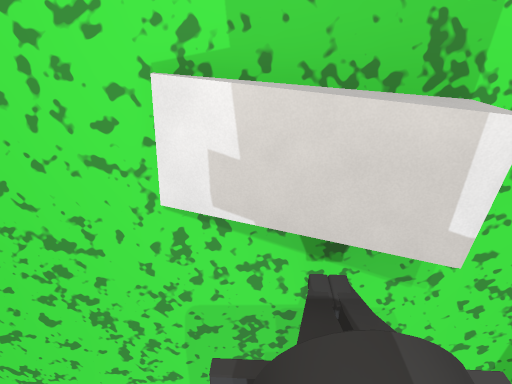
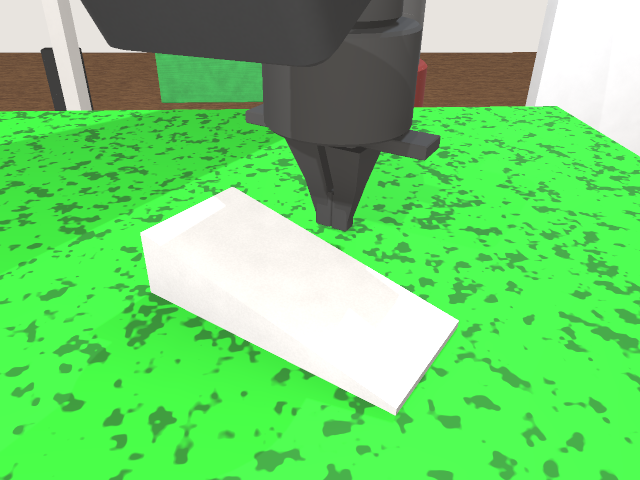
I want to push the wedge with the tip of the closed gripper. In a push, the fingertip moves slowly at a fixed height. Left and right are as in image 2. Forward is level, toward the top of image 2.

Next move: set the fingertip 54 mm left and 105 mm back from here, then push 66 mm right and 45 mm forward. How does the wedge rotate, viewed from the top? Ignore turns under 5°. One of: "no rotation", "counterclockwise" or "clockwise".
counterclockwise

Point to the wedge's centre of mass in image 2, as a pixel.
(267, 276)
